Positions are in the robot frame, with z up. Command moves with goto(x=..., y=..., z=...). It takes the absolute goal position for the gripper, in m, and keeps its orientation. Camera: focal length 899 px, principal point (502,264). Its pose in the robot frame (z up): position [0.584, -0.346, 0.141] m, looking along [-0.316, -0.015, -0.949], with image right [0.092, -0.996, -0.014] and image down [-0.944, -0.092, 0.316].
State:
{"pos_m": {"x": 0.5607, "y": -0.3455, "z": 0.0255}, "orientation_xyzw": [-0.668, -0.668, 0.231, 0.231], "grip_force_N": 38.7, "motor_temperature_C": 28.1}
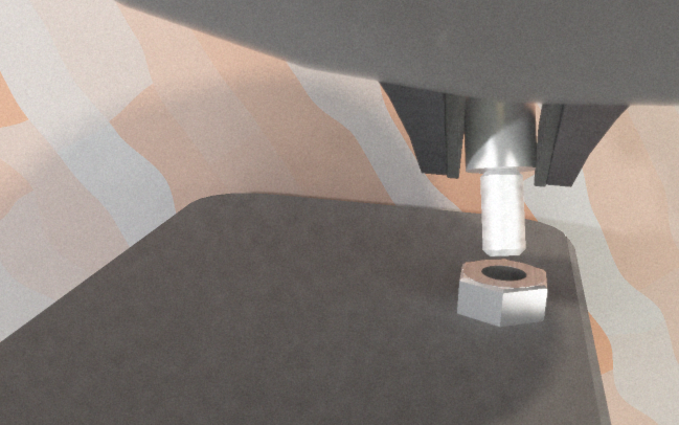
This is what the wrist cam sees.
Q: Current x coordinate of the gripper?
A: 0.5607
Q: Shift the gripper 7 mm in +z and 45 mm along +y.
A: goto(x=0.5607, y=-0.3005, z=0.0325)
